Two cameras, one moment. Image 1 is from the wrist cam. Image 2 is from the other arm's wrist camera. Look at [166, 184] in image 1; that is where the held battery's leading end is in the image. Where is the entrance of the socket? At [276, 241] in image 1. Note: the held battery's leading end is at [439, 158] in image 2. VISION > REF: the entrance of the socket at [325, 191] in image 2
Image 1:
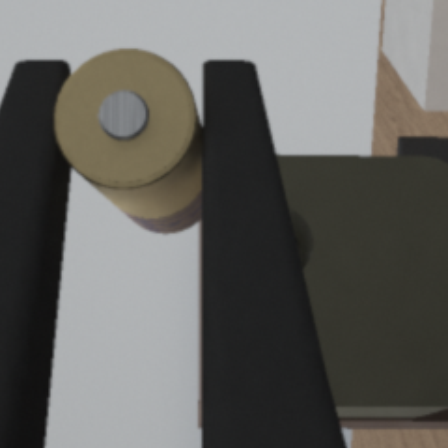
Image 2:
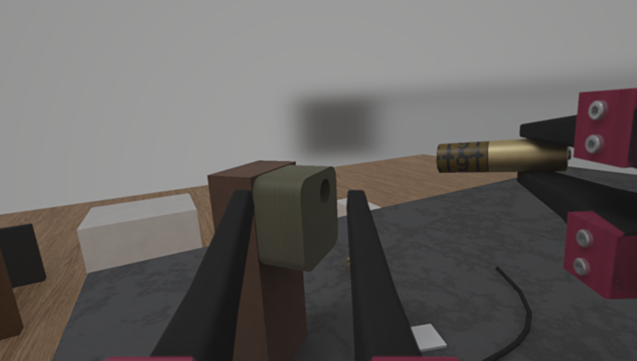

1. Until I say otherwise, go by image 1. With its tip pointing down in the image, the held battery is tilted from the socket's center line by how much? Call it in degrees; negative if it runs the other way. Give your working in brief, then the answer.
Tip at [166, 184]
50 mm back along its center line: [124, 116]
If it were straight, that would be at [166, 50]
The difference has a component of 64.1 px down in the image
At about 9.34 px/mm, that's 64.1 / 9.34 = 6.9 mm
Its tail end leans asin(6.9 / 50) = 8° that way, so its tip points up in the image
So: -8

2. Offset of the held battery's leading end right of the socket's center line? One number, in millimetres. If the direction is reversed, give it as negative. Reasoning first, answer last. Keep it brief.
Tip at [166, 184], socket at [276, 241]
Gap along the axis ≈ 64.8 mm
Pushed straight in, it lands at [166, 270]
Its miss has a component of 109.7 px left
Scale that way ≈ 4.91 px/mm
Offset = 109.7 / 4.91 = 22.3 mm
So: -22.3

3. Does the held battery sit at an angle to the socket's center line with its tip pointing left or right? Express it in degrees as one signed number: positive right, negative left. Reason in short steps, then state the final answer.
Tip at [166, 184]
50 mm back along its center line: [124, 116]
If it were straight, that would be at [166, 50]
The difference has a component of 40.6 px left
At about 10.01 px/mm, that's 40.6 / 10.01 = 4.1 mm
Its tail end leans asin(4.1 / 50) = 5° that way, so its tip points right
So: +5

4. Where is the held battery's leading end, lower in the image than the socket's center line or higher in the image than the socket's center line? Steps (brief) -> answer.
Tip at [166, 184], socket at [276, 241]
Gap along the axis ≈ 64.8 mm
Pushed straight in, it lands at [166, 270]
Its miss has a component of 29.8 px down in the image
Scale that way ≈ 4.91 px/mm
Offset = 29.8 / 4.91 = 6.1 mm
So: Lower
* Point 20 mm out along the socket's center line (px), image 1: [286, 218]
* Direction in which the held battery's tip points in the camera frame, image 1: [0.05, 0.27, 0.96]
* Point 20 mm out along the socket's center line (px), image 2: [356, 193]
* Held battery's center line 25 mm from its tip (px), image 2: [497, 156]
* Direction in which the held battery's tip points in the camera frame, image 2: [-0.84, 0.00, 0.54]
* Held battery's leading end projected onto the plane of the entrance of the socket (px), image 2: [319, 156]

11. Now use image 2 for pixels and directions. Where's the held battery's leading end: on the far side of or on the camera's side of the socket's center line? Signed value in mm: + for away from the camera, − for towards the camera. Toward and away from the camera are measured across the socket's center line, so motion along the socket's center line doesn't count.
-10.9

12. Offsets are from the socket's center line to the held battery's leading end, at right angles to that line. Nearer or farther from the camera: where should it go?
farther
